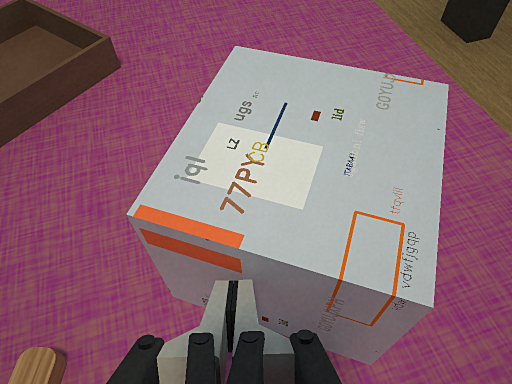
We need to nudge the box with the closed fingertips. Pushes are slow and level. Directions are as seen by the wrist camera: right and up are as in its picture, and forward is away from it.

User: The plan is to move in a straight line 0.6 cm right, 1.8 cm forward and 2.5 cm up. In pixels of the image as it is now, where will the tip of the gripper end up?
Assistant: (250, 230)

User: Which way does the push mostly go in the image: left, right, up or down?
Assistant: up

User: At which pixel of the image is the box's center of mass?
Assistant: (300, 198)

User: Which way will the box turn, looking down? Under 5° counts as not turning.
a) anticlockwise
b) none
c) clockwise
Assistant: c

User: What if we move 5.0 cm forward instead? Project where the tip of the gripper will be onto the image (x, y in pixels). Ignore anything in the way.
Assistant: (240, 271)

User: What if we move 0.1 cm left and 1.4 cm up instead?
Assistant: (233, 263)

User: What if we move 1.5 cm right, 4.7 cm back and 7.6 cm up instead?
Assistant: (284, 57)

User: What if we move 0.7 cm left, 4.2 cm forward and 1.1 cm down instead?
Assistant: (225, 296)

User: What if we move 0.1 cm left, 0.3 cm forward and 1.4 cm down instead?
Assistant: (233, 332)

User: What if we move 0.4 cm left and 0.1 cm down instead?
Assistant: (225, 302)
